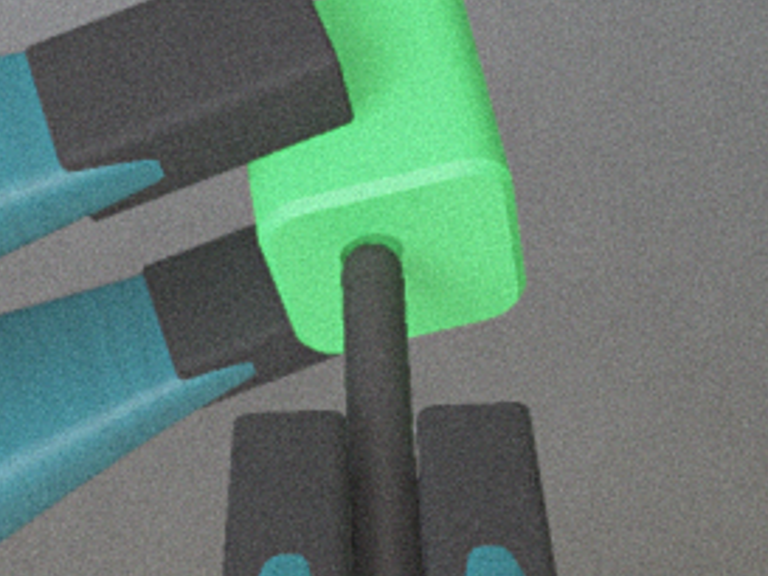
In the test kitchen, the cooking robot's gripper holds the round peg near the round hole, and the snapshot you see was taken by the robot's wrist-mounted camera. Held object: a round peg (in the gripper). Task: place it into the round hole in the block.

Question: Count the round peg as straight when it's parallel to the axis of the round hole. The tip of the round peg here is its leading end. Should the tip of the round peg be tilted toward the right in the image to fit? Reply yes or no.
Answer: no

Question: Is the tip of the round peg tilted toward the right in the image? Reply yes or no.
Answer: yes

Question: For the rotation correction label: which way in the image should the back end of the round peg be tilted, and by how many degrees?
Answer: Right, 7.3°

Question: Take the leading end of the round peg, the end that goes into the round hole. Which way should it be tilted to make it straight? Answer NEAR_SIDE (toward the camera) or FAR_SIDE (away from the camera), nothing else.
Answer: FAR_SIDE

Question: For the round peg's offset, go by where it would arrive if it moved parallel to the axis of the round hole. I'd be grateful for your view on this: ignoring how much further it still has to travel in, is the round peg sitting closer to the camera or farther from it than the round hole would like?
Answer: closer
